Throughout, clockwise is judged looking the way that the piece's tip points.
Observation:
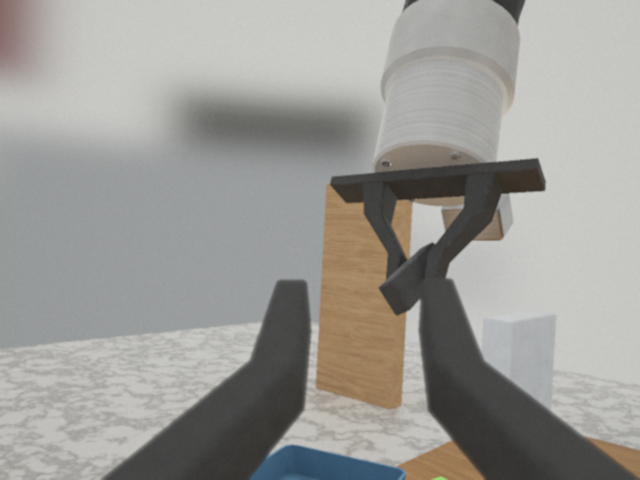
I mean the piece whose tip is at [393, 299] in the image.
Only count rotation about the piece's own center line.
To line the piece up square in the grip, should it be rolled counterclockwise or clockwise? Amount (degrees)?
counterclockwise, 26°
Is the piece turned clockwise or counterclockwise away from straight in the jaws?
clockwise
